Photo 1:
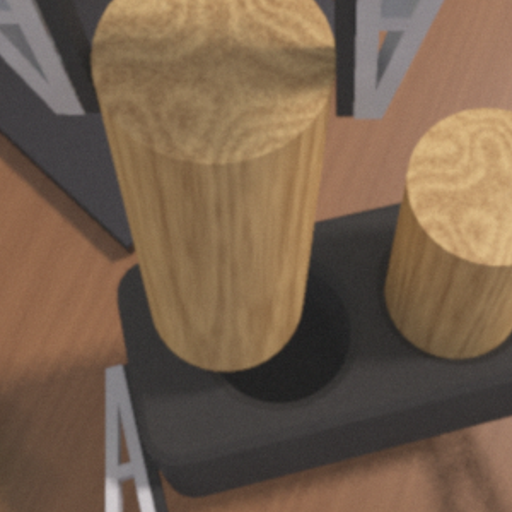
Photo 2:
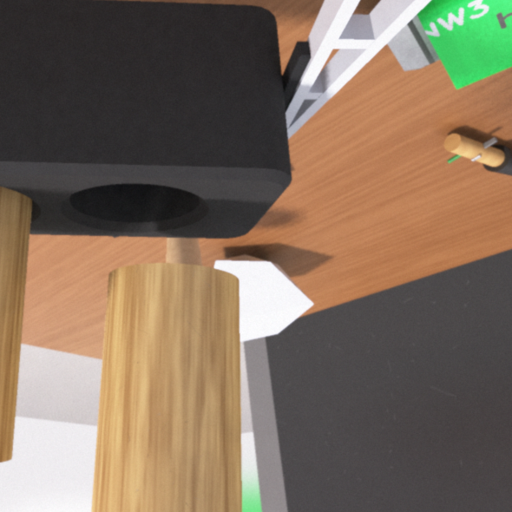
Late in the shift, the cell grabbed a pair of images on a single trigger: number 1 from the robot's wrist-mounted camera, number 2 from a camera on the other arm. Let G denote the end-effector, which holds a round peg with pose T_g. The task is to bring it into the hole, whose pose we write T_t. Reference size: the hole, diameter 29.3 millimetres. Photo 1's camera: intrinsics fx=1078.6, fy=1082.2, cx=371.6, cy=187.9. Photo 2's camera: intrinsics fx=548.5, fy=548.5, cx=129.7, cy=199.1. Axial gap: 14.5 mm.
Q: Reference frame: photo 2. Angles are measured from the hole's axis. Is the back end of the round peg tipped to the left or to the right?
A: left
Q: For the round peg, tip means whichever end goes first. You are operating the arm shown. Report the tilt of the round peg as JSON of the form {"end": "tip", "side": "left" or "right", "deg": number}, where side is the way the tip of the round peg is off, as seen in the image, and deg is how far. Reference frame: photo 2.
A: {"end": "tip", "side": "right", "deg": 3}
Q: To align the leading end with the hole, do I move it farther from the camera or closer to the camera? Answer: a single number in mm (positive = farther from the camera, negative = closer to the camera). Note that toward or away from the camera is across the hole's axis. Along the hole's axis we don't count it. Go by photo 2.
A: -4.9
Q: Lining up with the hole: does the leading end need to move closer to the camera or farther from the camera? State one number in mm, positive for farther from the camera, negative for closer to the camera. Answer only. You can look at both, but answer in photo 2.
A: -4.9
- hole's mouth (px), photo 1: (279, 329)
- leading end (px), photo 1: (227, 297)
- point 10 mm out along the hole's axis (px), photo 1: (278, 314)
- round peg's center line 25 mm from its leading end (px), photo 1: (224, 248)
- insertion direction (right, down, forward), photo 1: [-0.06, 0.42, 0.90]
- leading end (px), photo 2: (173, 279)
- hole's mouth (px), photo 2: (134, 211)
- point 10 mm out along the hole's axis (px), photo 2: (133, 254)
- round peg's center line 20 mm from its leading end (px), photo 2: (170, 373)
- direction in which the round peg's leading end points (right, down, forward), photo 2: [0.06, -0.93, 0.36]
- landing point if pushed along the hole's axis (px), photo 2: (172, 217)
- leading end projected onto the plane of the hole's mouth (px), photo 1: (231, 320)
